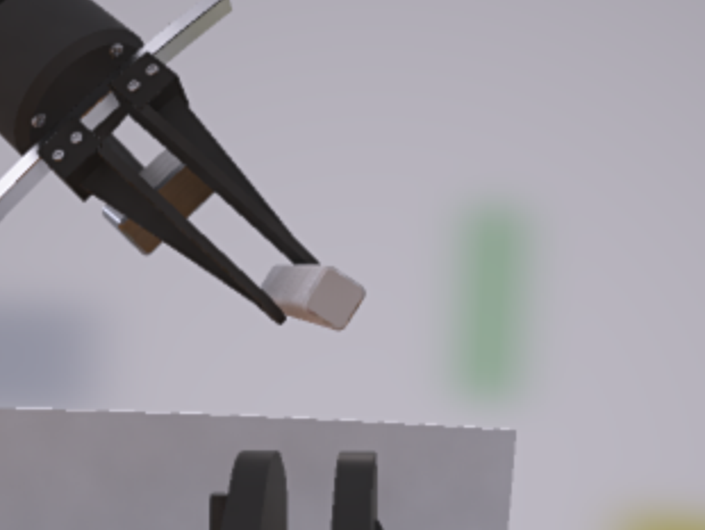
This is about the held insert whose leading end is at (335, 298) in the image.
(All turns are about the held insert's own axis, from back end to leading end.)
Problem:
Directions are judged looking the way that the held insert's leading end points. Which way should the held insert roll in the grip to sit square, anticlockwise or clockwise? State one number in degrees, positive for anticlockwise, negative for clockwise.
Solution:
+14
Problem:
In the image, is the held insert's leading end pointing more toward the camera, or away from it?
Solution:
toward
